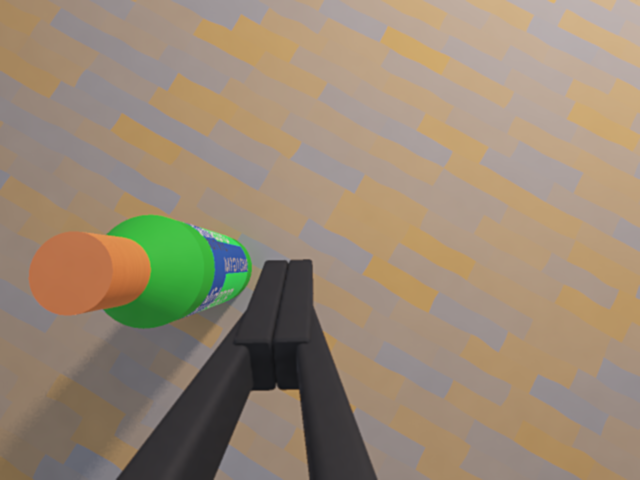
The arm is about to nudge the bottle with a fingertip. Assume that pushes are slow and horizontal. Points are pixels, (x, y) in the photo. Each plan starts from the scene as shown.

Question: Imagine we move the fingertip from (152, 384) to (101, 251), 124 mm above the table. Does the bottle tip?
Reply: Yes

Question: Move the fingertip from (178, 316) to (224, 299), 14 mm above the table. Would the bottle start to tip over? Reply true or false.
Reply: false
